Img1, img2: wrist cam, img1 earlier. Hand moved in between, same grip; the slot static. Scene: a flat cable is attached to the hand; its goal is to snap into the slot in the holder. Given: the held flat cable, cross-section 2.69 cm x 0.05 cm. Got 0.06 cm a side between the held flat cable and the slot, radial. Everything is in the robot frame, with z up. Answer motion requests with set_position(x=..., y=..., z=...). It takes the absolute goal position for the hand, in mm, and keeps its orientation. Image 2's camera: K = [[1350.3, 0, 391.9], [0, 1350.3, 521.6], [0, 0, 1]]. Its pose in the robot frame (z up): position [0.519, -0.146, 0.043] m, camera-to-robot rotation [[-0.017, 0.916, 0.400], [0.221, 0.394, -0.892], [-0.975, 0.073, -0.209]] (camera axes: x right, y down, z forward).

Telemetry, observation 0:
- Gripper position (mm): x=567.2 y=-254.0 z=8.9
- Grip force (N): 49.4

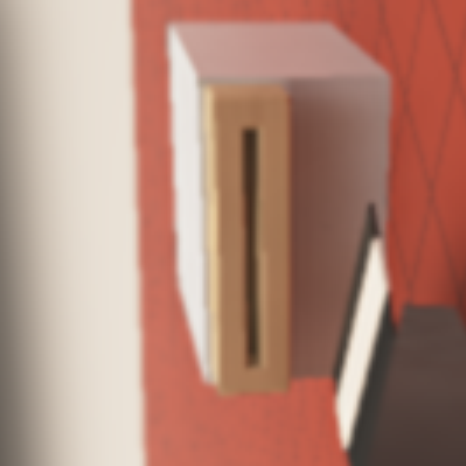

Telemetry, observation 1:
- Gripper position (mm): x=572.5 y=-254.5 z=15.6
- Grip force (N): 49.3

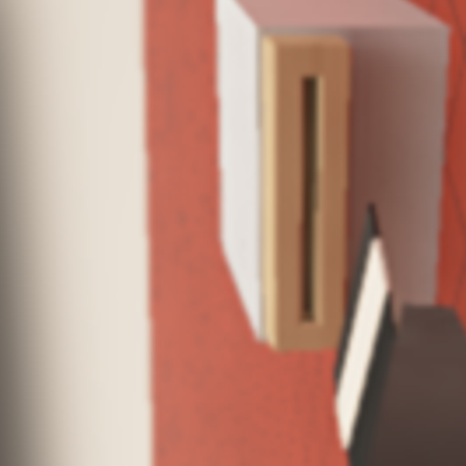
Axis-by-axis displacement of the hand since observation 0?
x=5.3 y=-0.5 z=6.7
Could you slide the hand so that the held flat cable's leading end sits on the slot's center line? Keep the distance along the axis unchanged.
set_position(x=570.2, y=-254.3, z=15.6)
